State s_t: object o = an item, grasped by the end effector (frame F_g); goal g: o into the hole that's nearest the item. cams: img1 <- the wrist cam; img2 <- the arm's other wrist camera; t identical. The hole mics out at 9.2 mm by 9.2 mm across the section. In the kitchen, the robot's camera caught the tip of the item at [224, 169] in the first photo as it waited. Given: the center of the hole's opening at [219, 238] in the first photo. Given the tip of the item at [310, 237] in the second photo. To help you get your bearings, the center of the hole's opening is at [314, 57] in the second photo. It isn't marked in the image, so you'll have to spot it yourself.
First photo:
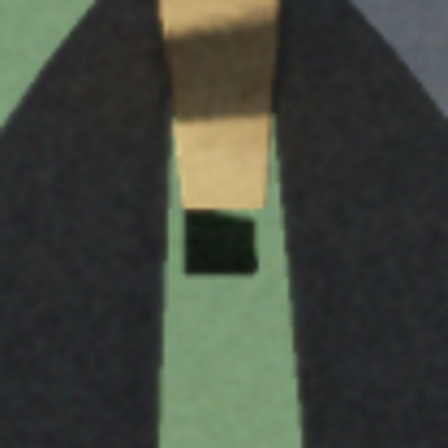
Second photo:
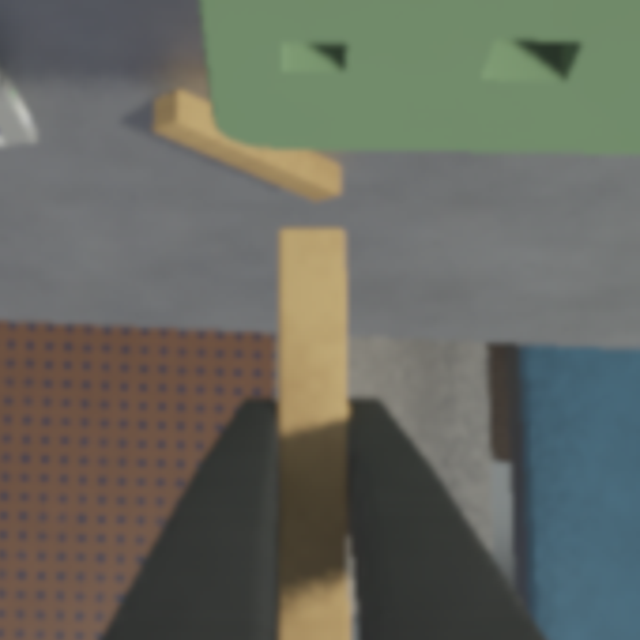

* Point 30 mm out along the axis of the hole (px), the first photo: [216, 158]
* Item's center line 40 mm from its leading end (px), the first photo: [220, 11]
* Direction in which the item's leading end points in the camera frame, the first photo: [0.06, 0.48, 0.88]
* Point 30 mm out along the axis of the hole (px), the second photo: [316, 256]
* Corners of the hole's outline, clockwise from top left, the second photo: [282, 42], [347, 43], [345, 72], [282, 72]
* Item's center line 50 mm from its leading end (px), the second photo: [313, 611]
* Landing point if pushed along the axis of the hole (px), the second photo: [309, 56]
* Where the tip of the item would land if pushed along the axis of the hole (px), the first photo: [225, 240]

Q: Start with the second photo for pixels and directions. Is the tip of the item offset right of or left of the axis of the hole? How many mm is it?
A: Left, 0.7 mm

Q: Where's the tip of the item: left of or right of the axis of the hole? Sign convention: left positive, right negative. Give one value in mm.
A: 0.7
